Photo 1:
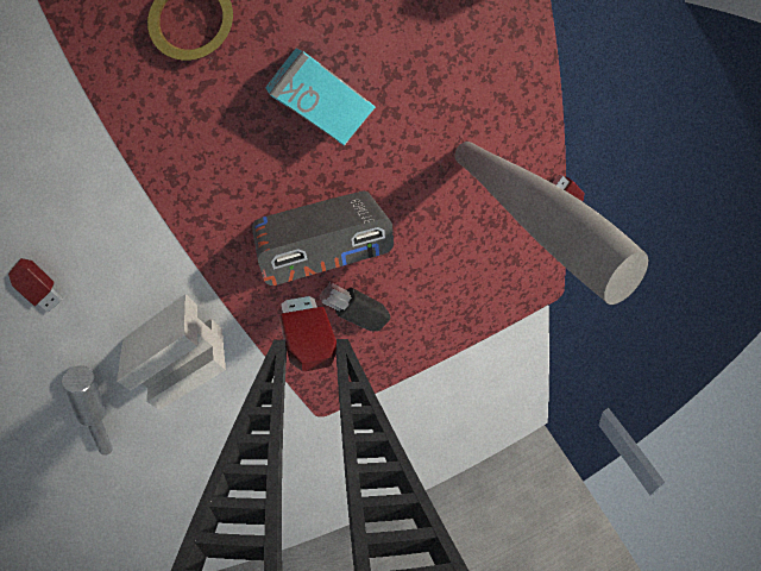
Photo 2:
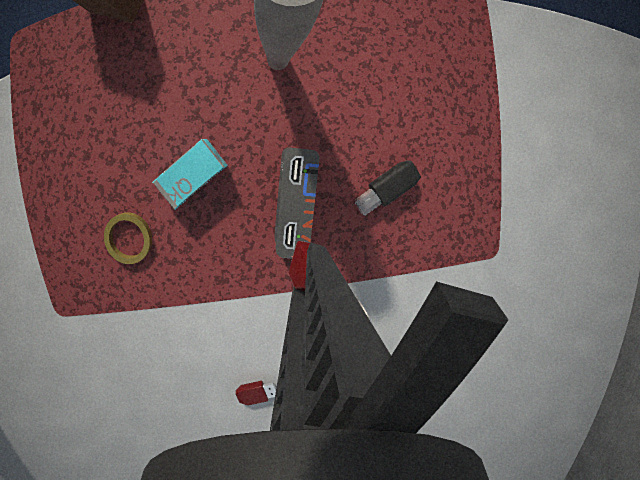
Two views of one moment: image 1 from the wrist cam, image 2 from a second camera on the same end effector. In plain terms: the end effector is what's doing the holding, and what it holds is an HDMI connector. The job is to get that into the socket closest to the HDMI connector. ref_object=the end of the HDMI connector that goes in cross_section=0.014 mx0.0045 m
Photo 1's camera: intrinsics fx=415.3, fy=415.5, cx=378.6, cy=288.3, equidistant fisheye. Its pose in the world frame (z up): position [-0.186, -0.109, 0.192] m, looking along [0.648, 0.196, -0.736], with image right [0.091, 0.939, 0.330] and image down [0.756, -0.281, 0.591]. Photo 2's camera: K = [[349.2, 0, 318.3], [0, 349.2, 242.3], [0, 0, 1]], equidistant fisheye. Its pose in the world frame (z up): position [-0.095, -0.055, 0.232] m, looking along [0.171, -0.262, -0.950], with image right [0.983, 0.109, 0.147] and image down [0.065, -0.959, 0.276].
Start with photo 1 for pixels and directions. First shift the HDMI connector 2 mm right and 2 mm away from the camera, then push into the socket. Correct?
No. That move goes the wrong way. Swing the HDMI connector's tail end 5.3 degrees towards the camera, pivoting on its tip. Twist it 9.8 degrees counterclockwise, as seen from its tail end. Move the HDMI connector 2 mm right and 2 mm towards the camera. Then push it straight in.
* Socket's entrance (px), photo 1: (288, 258)
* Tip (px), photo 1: (297, 301)
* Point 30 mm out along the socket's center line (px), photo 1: (300, 297)
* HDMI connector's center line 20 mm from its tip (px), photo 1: (308, 337)
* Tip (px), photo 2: (297, 253)
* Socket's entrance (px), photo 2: (289, 235)
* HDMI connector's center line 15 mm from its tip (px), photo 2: (303, 263)
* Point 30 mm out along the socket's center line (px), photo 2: (293, 250)
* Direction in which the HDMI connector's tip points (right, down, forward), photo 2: [-0.24, -0.28, 0.93]
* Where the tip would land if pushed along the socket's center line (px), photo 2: (293, 238)
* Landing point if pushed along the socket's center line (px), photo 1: (286, 263)
